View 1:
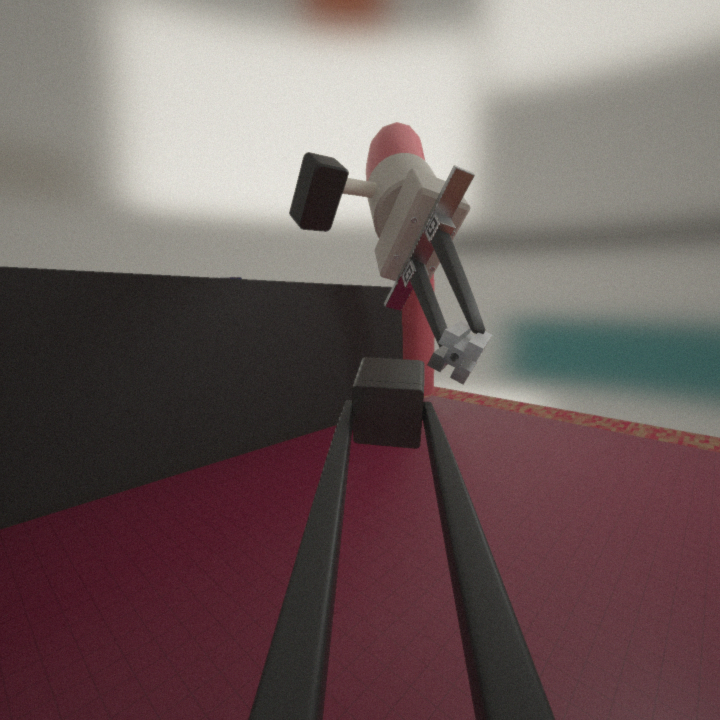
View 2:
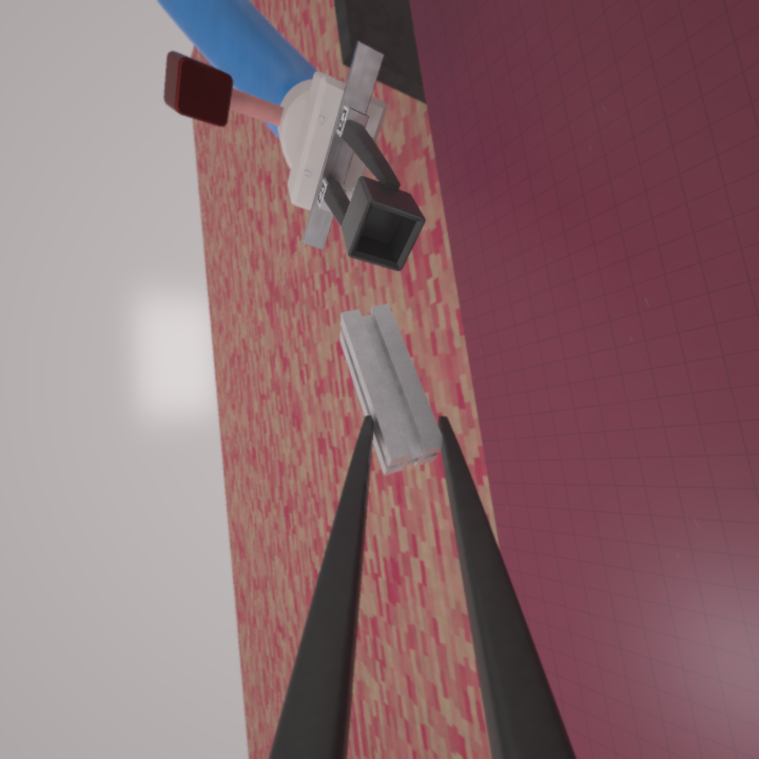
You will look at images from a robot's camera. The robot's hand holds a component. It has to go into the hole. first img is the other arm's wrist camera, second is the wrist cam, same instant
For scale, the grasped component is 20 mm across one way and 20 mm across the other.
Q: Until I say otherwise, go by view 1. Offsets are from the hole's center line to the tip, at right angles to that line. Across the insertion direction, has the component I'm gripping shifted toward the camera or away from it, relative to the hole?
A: It has shifted toward the camera.
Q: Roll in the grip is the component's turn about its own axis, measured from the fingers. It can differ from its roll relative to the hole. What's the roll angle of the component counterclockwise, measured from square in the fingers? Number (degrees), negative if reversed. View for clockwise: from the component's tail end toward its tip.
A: -8
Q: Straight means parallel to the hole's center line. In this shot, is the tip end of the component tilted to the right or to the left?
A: It's tilted to the left.
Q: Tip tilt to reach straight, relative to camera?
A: 15° away from the camera.
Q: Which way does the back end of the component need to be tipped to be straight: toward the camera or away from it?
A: The back end needs to be tipped toward the camera.
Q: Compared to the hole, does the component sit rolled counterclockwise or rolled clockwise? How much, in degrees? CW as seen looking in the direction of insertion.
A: Counterclockwise, 21 degrees
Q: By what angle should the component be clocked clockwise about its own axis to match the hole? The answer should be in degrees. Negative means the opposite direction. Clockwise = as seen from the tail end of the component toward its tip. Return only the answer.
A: 21
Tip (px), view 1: x=454, y=357
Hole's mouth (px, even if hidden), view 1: x=392, y=385
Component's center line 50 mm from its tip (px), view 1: x=467, y=344
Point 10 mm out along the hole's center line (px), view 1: x=393, y=375
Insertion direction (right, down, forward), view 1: [-0.15, 0.42, -0.89]
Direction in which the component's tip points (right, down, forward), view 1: [-0.37, 0.16, -0.91]
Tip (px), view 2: x=363, y=322
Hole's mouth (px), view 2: x=386, y=238
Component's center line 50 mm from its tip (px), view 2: x=402, y=430
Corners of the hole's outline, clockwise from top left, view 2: x=373, y=207, x=417, y=223, x=397, y=265, x=355, y=252
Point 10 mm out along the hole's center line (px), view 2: x=391, y=249
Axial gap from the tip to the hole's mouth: 25.1 mm
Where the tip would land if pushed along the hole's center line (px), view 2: x=355, y=289
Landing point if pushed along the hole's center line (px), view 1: x=457, y=382
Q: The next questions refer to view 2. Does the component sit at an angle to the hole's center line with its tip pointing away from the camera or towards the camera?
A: Towards
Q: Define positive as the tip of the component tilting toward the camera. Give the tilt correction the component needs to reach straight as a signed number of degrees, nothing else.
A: -20
